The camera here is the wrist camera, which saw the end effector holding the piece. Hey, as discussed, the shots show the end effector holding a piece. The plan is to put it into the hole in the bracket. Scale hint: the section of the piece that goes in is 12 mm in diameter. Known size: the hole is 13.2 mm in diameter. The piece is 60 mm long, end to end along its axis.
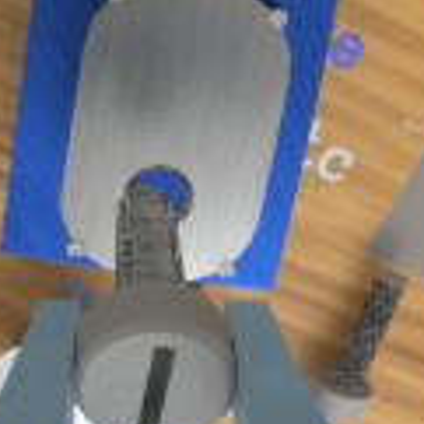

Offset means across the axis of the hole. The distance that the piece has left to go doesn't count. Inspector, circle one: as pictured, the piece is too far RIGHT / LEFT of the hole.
Left

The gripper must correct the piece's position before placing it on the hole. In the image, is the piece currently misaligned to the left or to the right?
To the left

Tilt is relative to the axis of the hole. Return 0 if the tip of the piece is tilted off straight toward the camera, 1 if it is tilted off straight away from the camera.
0

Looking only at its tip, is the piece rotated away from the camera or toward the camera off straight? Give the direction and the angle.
Toward the camera, 2°

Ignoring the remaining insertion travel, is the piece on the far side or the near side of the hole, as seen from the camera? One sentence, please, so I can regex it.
It is on the near side.

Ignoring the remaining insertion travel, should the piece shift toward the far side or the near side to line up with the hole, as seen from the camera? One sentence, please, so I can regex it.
It should shift toward the far side.
